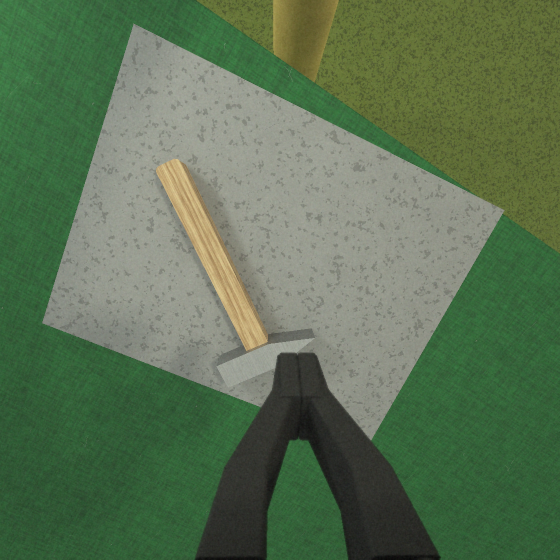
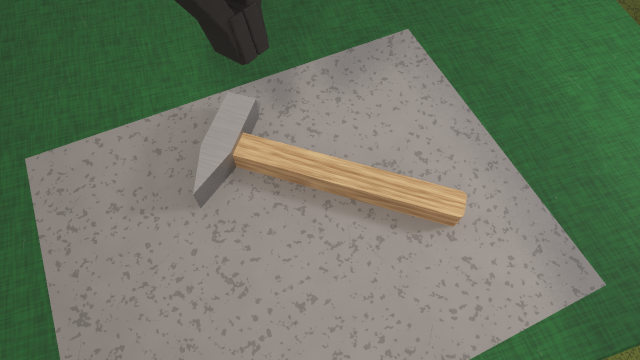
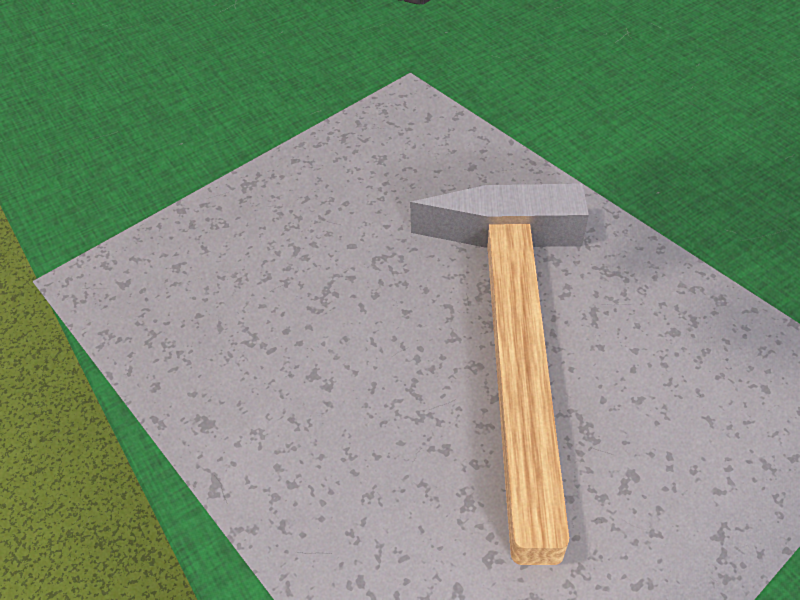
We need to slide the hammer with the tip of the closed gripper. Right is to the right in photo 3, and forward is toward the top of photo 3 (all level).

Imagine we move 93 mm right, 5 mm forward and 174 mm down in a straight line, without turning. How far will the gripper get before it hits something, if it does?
All the way
